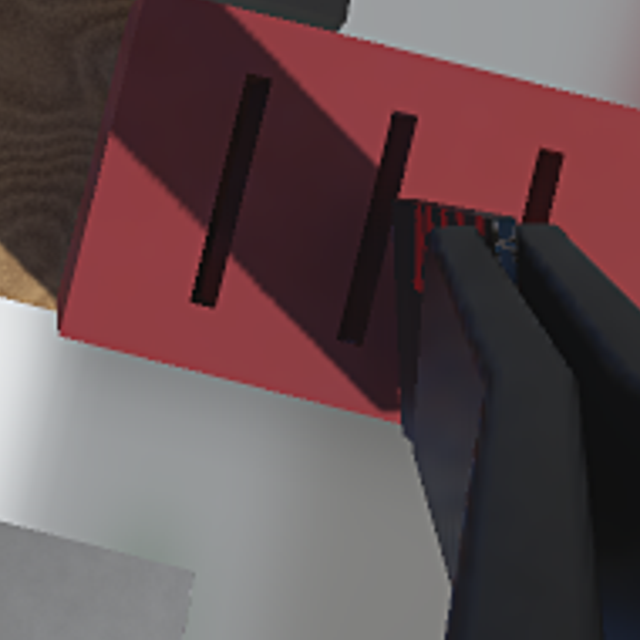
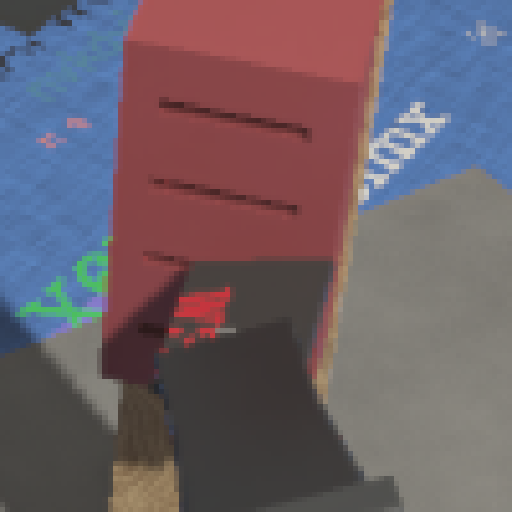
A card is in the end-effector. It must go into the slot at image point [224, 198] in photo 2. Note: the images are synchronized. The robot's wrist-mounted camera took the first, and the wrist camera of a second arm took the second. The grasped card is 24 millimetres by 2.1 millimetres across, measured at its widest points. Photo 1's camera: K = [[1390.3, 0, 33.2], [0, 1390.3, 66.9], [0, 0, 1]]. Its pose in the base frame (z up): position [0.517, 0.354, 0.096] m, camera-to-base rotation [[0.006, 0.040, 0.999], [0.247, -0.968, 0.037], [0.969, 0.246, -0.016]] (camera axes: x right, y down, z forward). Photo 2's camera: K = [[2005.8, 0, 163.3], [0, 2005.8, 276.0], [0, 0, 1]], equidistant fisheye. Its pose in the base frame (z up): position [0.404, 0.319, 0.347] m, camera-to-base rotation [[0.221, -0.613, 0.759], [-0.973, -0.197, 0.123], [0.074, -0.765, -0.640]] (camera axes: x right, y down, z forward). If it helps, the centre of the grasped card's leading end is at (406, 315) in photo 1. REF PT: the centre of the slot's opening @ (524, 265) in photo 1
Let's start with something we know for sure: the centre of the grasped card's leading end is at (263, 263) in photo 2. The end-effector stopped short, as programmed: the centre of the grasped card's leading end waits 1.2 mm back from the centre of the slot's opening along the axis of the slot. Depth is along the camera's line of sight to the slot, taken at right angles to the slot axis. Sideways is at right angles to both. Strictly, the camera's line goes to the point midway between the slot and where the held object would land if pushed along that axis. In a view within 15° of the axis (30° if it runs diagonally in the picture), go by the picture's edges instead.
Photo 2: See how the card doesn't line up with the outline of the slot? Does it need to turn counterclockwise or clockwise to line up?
clockwise
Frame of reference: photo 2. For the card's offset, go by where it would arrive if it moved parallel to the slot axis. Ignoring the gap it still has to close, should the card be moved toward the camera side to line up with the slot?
Yes
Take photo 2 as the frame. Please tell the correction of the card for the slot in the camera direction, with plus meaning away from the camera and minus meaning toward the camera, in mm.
-9.7 mm
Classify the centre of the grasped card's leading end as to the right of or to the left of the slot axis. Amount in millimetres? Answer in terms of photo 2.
9.5 mm right
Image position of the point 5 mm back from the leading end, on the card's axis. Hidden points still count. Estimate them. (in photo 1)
(419, 322)
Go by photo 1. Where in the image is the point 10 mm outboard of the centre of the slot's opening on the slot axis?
(560, 275)
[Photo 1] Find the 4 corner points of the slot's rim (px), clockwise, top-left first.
(539, 146), (565, 153), (509, 384), (483, 377)
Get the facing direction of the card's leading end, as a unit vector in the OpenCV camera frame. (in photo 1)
[0.01, 0.05, 1.00]
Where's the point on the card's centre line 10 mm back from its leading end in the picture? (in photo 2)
(252, 301)
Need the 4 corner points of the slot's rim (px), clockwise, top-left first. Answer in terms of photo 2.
(151, 177), (299, 206), (297, 219), (150, 190)
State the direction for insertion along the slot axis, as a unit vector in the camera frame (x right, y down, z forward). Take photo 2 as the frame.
[0.22, -0.61, 0.76]
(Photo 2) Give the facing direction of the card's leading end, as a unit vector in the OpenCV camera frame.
[0.23, -0.61, 0.76]
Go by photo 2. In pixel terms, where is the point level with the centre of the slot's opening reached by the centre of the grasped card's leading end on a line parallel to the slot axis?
(265, 259)
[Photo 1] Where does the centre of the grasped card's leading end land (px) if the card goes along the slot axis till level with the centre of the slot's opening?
(403, 314)
